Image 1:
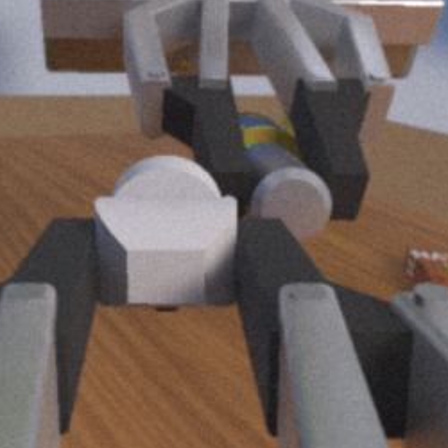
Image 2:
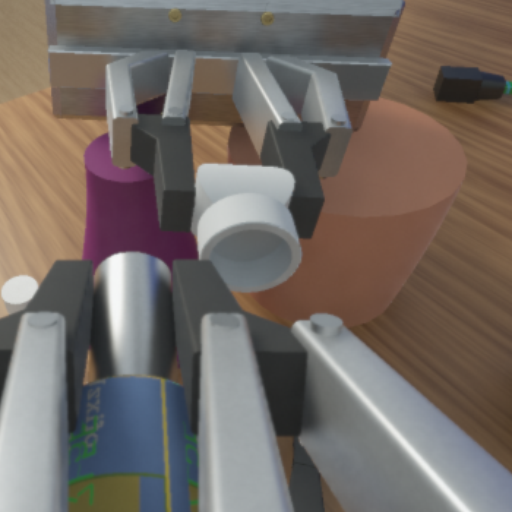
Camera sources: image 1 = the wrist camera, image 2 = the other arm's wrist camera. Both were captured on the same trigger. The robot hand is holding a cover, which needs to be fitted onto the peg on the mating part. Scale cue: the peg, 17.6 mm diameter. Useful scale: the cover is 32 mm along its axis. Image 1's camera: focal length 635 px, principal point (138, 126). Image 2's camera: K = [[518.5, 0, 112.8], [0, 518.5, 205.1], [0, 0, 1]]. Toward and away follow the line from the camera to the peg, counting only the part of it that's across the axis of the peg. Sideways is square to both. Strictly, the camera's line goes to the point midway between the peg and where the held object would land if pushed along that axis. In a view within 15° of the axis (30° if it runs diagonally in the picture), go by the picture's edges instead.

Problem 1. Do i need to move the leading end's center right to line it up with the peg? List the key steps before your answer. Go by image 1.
Leading end at (165, 209), peg at (293, 209)
Gap along the axis ≈ 3.3 mm
Pushed straight on, it lands at (164, 205)
Its miss has a component of 112.0 px left
Scale that way ≈ 4.7 px/mm
Offset = 112.0 / 4.7 = 23.8 mm
=> Yes
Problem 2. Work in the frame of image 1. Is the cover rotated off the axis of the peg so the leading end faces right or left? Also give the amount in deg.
4 deg right
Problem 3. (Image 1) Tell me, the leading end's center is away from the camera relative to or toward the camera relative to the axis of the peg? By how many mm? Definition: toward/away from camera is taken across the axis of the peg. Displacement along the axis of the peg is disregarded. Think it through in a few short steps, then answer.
Image 1: leading end at (165, 209), peg at (293, 209)
Image 2: leading end at (250, 259), peg at (132, 272)
Let g be the gap along the axis, d the offset away from image 1's camera, and s the offset to the right in image 1
s ≈ -23.9 mm
In image 1 it looks -16.2 mm out along the axis: 0.37 g + 0.9 d + 0.21 s = -16.2
In image 2 it looks 2.9 mm out along the axis: 0.76 g - 0.57 d + 0.31 s = 2.9
Solving: g = 3.2 mm, d = -13.8 mm
=> 13.8 mm toward
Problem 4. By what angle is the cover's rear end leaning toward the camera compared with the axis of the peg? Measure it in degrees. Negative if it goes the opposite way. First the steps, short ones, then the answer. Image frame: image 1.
Leading end at (165, 209)
30 mm back along its center line: (166, 271)
If it were straight, that would be at (174, 263)
The difference has a component of 3.8 px away from the camera
At about 5.93 px/mm, that's 3.8 / 5.93 = 0.6 mm
Its rear end leans asin(0.6 / 30) = 1° that way, so its leading end points toward the camera
=> -1
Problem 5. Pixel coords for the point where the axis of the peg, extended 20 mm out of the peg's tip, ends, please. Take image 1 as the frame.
(320, 241)
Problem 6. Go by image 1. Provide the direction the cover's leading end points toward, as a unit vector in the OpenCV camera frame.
[0.04, -0.21, 0.98]
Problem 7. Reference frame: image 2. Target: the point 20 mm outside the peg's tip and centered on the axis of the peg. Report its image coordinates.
(132, 213)
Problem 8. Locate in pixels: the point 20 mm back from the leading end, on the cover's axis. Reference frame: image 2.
(240, 205)
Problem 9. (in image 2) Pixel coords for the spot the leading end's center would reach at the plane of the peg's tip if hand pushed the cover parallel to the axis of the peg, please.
(252, 270)
